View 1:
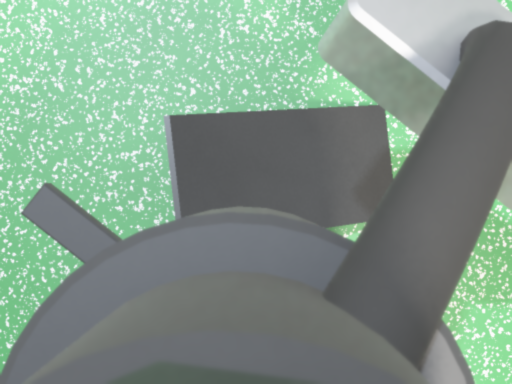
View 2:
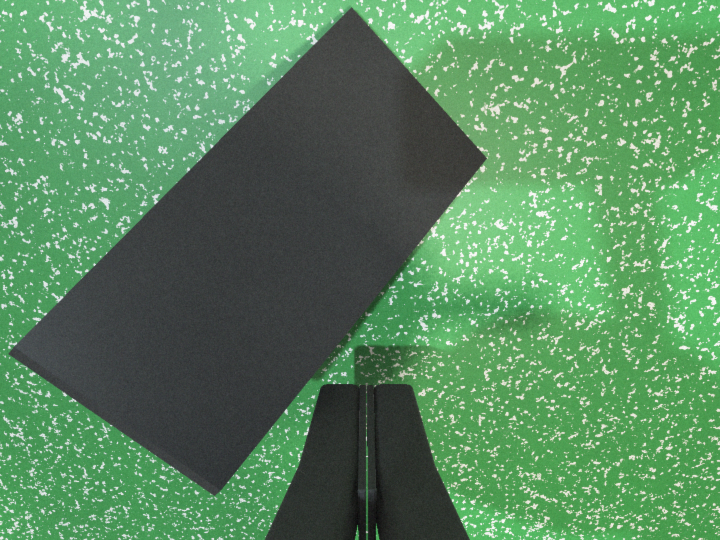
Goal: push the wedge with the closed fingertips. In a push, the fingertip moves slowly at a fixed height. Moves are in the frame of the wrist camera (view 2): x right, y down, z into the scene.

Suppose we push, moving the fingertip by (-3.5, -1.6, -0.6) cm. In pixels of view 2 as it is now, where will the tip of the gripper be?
(214, 352)

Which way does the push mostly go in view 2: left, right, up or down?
left

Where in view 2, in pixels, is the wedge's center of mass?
(257, 264)

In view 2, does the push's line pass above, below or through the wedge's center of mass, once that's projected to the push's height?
Below it

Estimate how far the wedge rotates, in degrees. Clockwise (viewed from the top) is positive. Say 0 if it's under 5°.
33

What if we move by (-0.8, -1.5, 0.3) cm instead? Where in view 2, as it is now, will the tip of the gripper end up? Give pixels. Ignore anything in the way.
(334, 348)

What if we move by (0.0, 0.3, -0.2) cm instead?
(366, 429)

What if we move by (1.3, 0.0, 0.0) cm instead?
(419, 413)

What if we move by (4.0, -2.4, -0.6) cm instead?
(540, 319)
